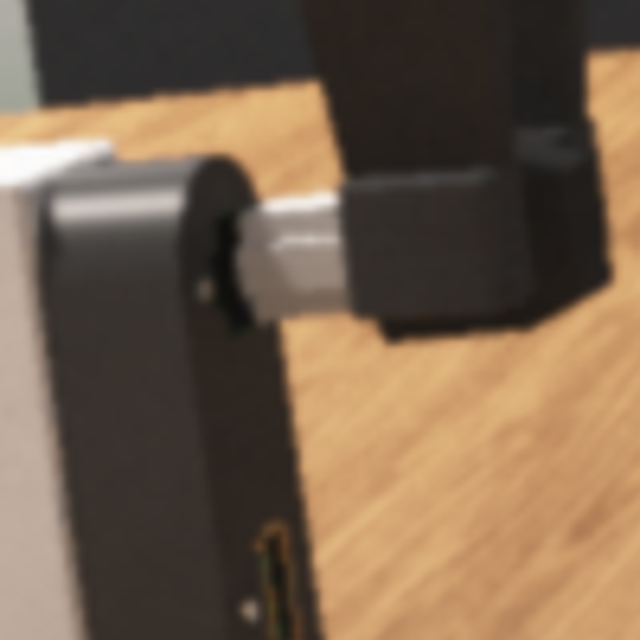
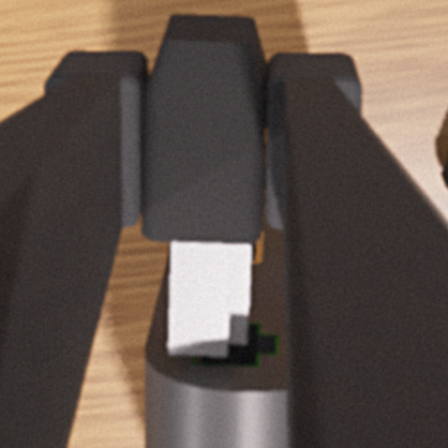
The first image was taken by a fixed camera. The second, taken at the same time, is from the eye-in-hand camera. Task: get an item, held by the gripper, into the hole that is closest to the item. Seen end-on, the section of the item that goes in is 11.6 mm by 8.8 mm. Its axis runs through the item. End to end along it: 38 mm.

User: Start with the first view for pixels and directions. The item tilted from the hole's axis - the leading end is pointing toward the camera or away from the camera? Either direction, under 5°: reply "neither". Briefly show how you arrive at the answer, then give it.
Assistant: If it were straight, the item would be seen about 66° from end-on
It's seen about 64° from end-on
Its back end leans 66 - 64 = 2° toward the camera, so its leading end points away from the camera
Answer: neither
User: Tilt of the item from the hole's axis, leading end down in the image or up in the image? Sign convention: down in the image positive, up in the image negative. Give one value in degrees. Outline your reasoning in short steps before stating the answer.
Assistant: Leading end at (258, 262)
30 mm back along its center line: (519, 235)
If it were straight, that would be at (523, 244)
The difference has a component of 8.7 px up in the image
At about 9.72 px/mm, that's 8.7 / 9.72 = 0.9 mm
Its back end leans asin(0.9 / 30) = 2° that way, so its leading end points down in the image
Answer: +2
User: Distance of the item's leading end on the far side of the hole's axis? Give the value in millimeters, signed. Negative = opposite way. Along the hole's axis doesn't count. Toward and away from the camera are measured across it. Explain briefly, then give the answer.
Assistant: The first view: leading end at (258, 262), hole at (236, 273)
The second view: leading end at (200, 334), hole at (227, 343)
Let g be the gap along the axis, d the offset away from the first view's camera, and s the offset downward in the first view
s ≈ -1.0 mm
In the first view it looks 2.4 mm out along the axis: 0.91 g + 0.41 d = 2.4
In the second view it looks -3.3 mm across the axis (right is positive): -0.98 d + 0.2 s = -3.3
Solving: g = 1.2 mm, d = 3.2 mm
Answer: +3.2
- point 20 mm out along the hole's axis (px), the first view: (411, 261)
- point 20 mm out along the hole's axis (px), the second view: (230, 183)
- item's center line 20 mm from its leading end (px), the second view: (205, 176)
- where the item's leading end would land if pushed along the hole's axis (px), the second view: (200, 344)
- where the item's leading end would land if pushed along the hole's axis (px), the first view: (247, 263)
